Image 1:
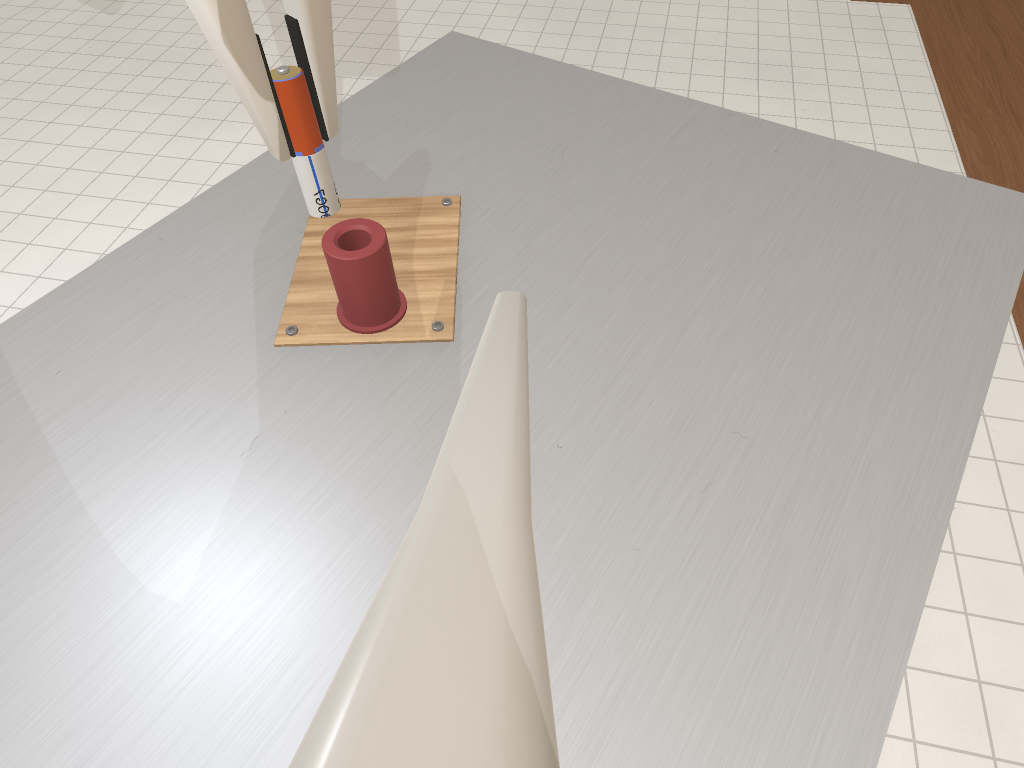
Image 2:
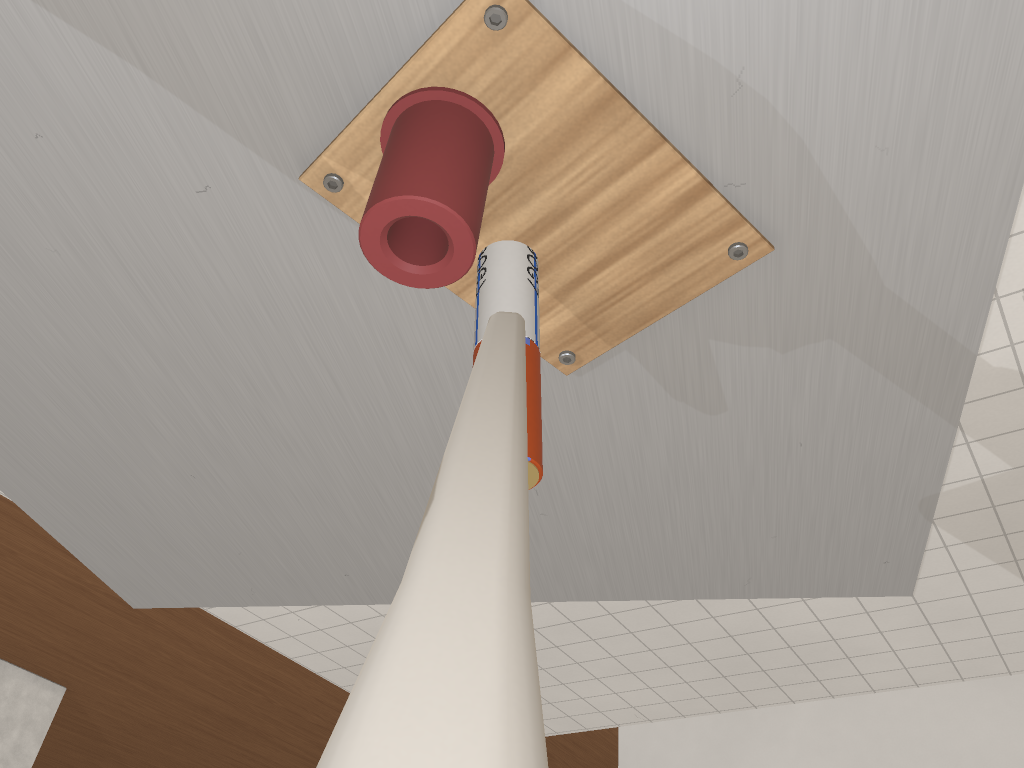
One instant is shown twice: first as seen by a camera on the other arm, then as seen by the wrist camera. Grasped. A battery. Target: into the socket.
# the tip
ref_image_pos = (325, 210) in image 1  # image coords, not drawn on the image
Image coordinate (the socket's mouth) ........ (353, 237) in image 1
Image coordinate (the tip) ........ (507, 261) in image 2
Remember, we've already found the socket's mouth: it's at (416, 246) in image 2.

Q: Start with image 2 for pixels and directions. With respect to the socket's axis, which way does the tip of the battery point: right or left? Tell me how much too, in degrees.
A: 5° left
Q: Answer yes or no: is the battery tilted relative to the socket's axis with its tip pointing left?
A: yes
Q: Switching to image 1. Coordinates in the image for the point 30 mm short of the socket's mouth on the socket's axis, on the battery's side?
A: (331, 153)
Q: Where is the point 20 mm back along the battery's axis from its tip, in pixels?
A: (308, 152)
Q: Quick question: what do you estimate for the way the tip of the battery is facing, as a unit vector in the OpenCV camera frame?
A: [0.06, 0.69, 0.72]
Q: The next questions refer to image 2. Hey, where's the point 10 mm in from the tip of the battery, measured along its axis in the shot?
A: (507, 303)
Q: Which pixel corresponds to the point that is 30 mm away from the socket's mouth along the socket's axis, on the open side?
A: (384, 373)
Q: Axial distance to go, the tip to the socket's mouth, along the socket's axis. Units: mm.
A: 1.9 mm
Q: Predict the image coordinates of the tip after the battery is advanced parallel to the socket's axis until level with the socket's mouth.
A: (508, 254)
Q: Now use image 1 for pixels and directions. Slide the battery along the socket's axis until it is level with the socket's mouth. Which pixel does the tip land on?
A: (326, 214)
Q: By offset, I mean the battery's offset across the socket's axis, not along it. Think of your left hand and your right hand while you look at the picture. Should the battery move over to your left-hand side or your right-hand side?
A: It should move over to the right-hand side.
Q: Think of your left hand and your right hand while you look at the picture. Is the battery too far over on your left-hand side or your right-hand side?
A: It's too far over on the left-hand side.
